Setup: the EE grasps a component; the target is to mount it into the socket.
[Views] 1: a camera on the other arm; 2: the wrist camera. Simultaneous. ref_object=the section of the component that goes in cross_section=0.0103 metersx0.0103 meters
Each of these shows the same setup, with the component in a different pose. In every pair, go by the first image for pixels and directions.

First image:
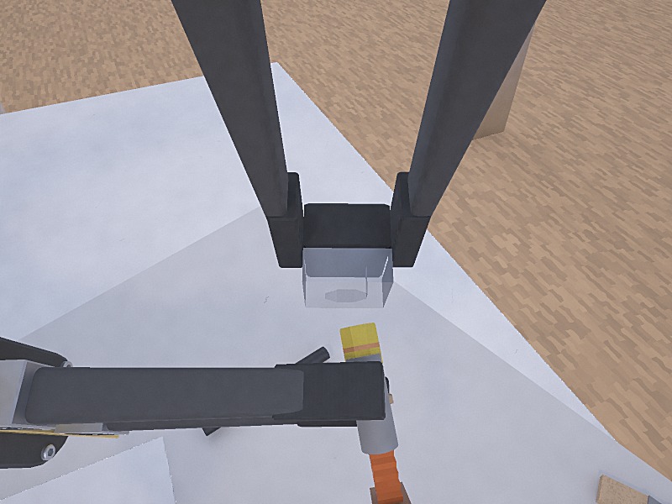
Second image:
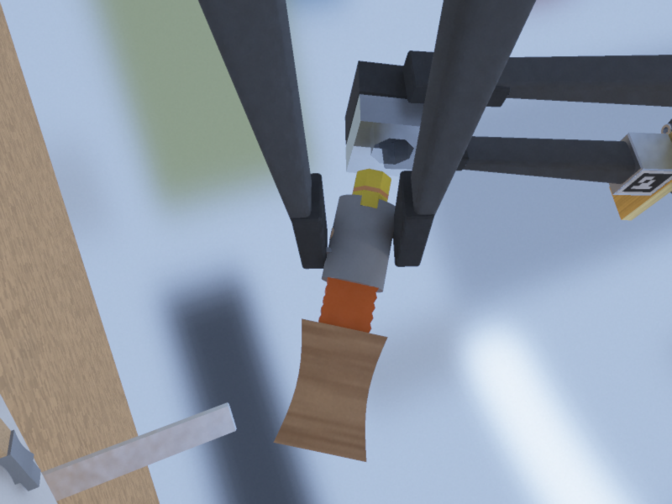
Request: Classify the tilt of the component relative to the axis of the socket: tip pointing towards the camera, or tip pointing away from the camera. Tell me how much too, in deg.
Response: 11° towards

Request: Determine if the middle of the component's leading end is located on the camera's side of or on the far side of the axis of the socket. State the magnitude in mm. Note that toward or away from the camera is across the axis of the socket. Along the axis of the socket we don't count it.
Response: 5.5 mm to the far side

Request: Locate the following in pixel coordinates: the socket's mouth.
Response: (345,296)

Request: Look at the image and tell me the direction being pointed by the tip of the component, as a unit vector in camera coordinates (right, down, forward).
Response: [-0.18, -0.96, 0.21]

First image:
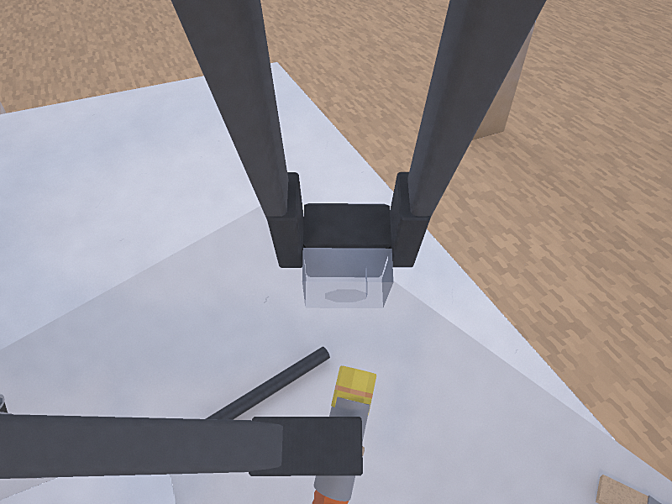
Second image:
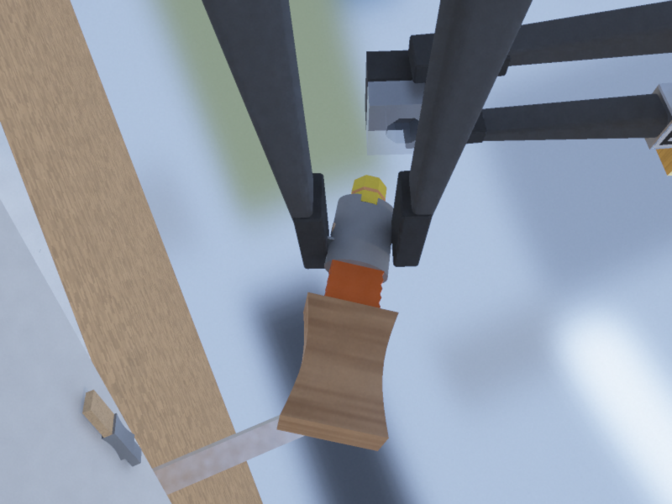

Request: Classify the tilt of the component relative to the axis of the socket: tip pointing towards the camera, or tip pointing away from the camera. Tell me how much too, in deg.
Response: 8° towards

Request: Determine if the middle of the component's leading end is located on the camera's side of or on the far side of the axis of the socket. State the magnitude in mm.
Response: 12.4 mm to the far side

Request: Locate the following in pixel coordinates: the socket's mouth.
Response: (345,296)

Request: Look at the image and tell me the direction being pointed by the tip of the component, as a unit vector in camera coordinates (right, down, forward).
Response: [0.23, -0.94, 0.25]

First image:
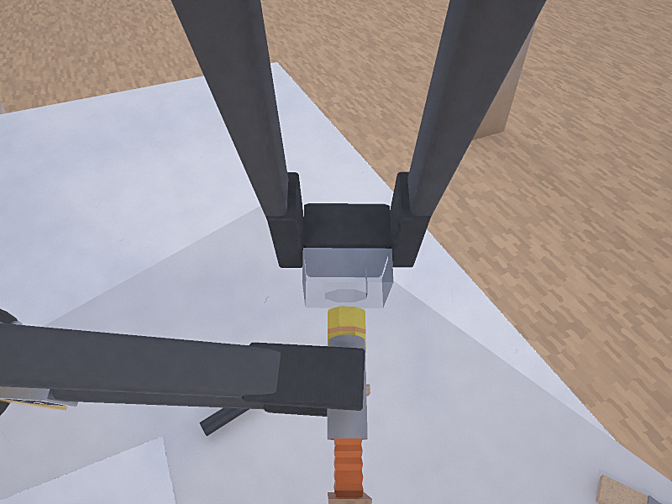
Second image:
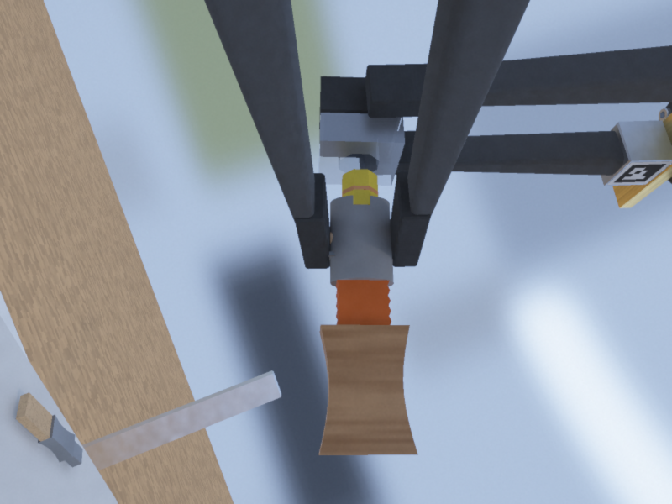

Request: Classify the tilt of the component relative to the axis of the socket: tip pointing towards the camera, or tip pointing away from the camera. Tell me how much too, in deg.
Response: 0°

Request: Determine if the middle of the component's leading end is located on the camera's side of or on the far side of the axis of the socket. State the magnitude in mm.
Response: 0.1 mm to the camera's side

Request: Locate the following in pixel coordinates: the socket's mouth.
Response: (345,296)

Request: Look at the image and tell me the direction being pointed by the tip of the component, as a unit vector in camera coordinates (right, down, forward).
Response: [0.00, -0.92, 0.40]
